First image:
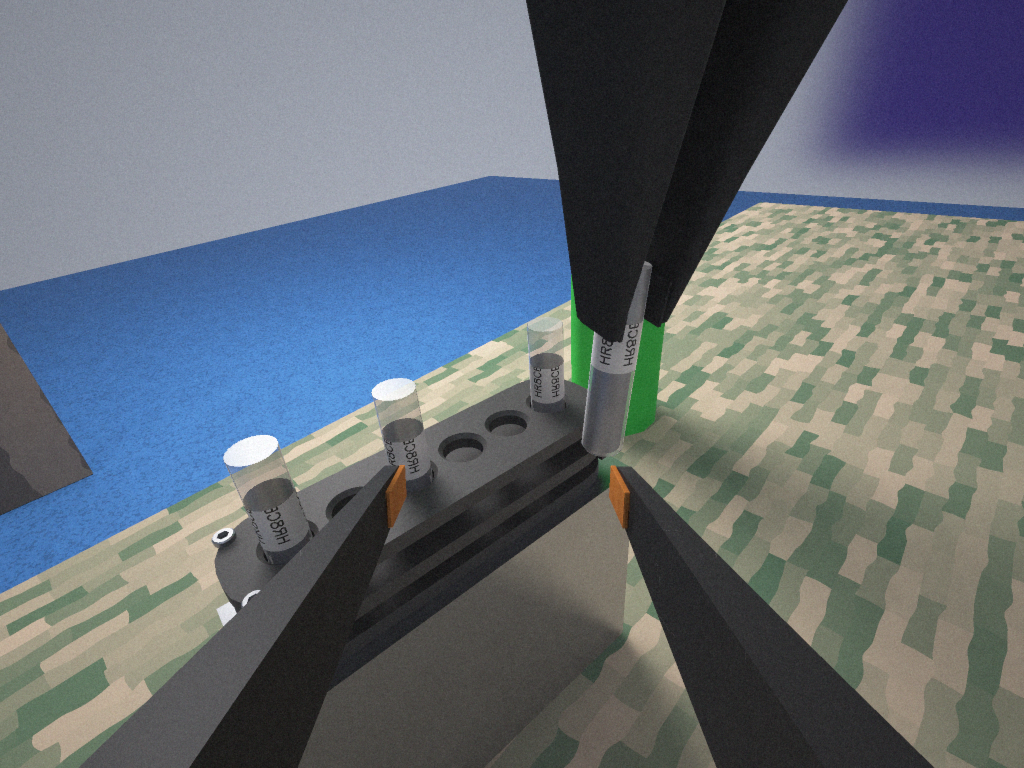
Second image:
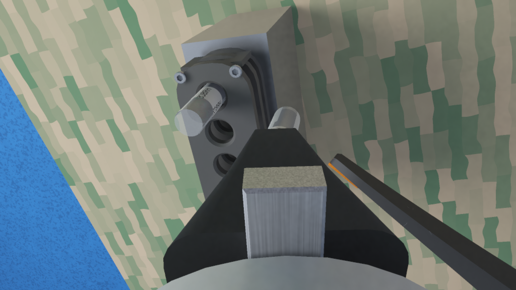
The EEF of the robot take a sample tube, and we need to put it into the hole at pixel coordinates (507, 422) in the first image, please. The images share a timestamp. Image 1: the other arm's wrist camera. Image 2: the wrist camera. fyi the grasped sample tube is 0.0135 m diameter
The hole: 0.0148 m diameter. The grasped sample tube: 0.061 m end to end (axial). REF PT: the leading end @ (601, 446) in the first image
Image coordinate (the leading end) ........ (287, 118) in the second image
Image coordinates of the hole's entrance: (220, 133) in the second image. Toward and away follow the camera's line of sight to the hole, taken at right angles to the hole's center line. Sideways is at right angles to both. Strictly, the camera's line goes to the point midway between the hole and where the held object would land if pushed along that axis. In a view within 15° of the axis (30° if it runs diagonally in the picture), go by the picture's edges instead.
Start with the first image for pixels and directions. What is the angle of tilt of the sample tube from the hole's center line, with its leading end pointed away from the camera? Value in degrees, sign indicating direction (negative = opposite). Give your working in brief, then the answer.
Leading end at (601, 446)
30 mm back along its center line: (612, 365)
If it were straight, that would be at (603, 367)
The difference has a component of 1.6 px away from the camera
At about 1.6 px/mm, that's 1.6 / 1.6 = 1.0 mm
Its back end leans asin(1.0 / 30) = 2° that way, so its leading end points toward the camera
=> -2
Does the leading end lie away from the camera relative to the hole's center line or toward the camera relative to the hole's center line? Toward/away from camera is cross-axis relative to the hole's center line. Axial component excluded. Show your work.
The first image: leading end at (601, 446), hole at (507, 422)
The second image: leading end at (287, 118), hole at (220, 133)
Let g be the gap along the axis, d the offset away from the first image's camera, and s the offset to the right in the first image
s ≈ 33.2 mm
In the first image it looks -10.5 mm out along the axis: 0.83 g + 0.56 d - 0.06 s = -10.5
In the second image it looks 24.0 mm across the axis (right is positive): -1.0 d + 0.03 s = 24.0
Solving: g = 5.3 mm, d = -23.0 mm
=> toward
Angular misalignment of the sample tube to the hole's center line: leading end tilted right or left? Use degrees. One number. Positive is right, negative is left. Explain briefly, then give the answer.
Leading end at (601, 446)
30 mm back along its center line: (612, 365)
If it were straight, that would be at (603, 367)
The difference has a component of 9.4 px right
At about 3.32 px/mm, that's 9.4 / 3.32 = 2.8 mm
Its back end leans asin(2.8 / 30) = 5° that way, so its leading end points left
=> -5
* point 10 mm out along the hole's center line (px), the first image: (505, 400)
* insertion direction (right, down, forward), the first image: [0.07, 0.86, 0.51]
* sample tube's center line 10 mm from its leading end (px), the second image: (284, 125)
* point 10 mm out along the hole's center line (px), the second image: (214, 141)
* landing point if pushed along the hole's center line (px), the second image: (288, 114)
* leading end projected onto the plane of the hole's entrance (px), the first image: (601, 458)
